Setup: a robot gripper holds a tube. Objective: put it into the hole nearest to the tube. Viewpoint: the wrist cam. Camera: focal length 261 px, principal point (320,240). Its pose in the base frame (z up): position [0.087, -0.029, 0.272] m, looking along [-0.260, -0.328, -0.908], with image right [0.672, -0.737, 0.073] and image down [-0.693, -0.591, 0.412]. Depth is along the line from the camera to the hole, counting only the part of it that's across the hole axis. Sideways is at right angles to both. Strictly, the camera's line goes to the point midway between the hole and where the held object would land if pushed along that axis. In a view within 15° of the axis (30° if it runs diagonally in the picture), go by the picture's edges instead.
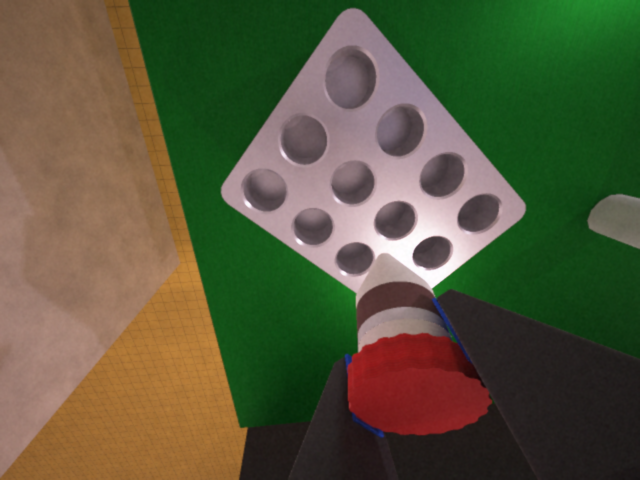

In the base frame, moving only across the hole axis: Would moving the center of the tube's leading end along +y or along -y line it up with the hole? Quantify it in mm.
+y, 7.6 mm
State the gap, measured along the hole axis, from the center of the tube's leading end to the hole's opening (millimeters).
83.5 mm
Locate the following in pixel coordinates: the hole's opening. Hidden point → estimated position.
(353,184)
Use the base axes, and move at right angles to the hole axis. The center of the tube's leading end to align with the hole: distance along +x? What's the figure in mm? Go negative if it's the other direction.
4.2
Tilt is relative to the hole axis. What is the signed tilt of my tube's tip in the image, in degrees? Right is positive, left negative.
7°
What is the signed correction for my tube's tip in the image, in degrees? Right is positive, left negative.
-7°
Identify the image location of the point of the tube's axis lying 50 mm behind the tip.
(409,372)
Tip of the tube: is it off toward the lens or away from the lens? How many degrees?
Toward the lens, 3°
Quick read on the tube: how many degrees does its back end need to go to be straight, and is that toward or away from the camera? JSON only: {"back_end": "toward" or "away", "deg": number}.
{"back_end": "toward", "deg": 3}
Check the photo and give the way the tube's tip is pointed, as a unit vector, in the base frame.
[0.21, 0.00, -0.98]
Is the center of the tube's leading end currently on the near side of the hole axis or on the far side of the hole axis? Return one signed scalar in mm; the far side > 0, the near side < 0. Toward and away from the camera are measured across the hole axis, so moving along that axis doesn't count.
8.6
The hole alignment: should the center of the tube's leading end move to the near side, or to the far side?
near side
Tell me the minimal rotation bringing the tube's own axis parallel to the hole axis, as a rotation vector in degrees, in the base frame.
[0, 8, 0]
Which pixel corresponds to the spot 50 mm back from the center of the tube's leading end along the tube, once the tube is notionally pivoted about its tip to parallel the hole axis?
(430,361)
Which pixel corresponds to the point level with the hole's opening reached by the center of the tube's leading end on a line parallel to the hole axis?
(356,196)
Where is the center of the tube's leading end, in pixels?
(384,258)
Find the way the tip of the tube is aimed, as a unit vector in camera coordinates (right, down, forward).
[0.07, -0.55, 0.83]
